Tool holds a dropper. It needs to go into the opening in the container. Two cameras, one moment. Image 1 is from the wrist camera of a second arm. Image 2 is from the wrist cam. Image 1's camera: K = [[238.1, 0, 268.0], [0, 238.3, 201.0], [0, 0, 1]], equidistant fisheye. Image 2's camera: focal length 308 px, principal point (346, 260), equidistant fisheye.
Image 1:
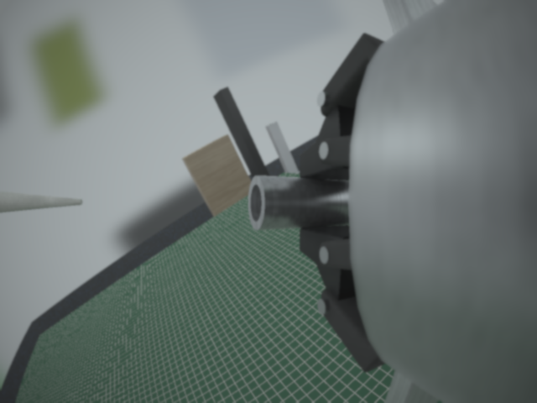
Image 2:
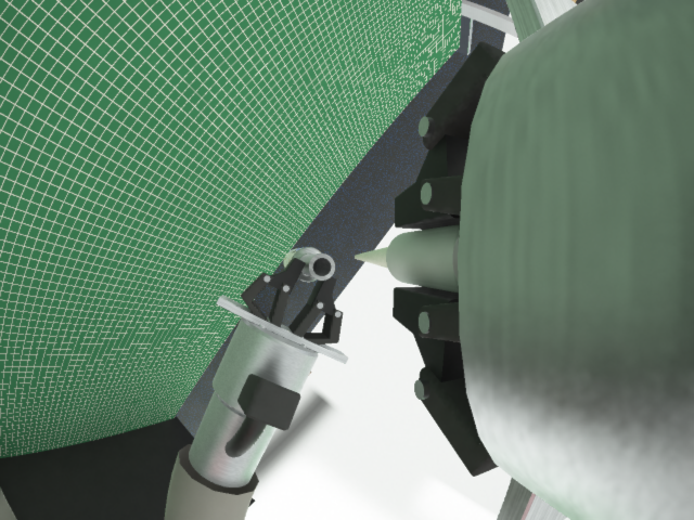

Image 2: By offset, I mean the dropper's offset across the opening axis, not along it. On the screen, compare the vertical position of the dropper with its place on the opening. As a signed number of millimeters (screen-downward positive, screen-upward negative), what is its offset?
-7.3 mm
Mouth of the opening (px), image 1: (255, 202)
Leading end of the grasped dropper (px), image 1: (81, 202)
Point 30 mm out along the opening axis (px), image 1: (164, 203)
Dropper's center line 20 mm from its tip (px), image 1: (39, 202)
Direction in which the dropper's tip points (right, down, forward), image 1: [0.94, 0.00, 0.35]
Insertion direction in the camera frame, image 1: [0.94, 0.00, 0.35]
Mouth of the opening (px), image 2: (322, 267)
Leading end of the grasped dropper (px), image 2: (356, 256)
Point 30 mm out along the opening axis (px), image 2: (332, 269)
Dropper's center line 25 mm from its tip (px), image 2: (375, 257)
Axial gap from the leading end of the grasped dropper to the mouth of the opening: 62.6 mm
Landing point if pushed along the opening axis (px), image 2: (328, 256)
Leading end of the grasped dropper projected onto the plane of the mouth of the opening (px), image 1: (248, 202)
